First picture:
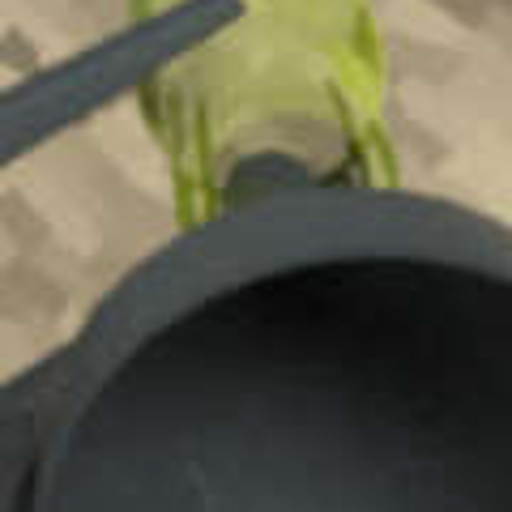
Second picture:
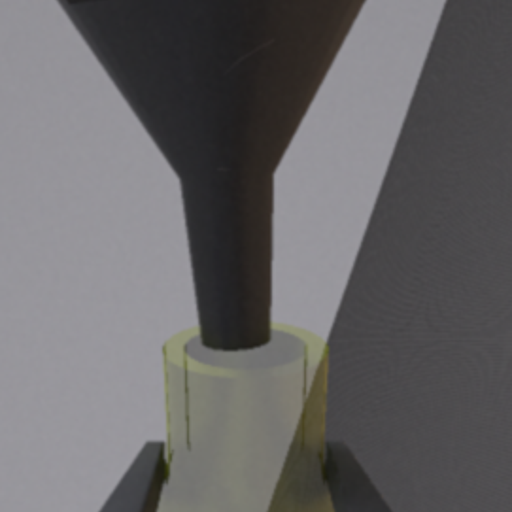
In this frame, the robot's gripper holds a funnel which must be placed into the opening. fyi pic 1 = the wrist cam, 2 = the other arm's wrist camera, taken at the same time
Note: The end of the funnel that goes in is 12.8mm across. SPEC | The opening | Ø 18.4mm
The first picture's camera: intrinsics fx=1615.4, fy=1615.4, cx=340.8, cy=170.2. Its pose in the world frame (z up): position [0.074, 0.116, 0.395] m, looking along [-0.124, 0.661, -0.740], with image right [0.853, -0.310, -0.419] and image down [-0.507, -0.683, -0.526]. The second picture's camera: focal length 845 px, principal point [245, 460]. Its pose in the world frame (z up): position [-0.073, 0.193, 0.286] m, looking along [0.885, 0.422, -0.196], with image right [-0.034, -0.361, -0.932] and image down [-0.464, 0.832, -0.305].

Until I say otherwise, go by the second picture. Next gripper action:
Swing the funnel's back end 3 degrees right and 2 degrees towards the camera, pivoting on its tip. Then slide it straight in.
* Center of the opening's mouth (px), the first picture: [287, 190]
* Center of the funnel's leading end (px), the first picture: [269, 194]
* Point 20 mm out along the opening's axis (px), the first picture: [309, 283]
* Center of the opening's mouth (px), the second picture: [245, 346]
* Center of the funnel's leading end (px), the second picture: [235, 340]
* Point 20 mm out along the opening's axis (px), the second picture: [245, 209]
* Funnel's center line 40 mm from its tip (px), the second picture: [218, 34]
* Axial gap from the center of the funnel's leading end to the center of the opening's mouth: 2 mm
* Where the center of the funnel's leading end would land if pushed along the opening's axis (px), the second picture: [236, 350]
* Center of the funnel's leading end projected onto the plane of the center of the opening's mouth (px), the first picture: [268, 187]
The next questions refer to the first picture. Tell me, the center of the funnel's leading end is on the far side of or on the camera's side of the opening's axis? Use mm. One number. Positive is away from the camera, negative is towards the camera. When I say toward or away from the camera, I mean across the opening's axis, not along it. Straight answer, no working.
-1
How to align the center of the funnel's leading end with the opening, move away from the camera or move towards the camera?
Away
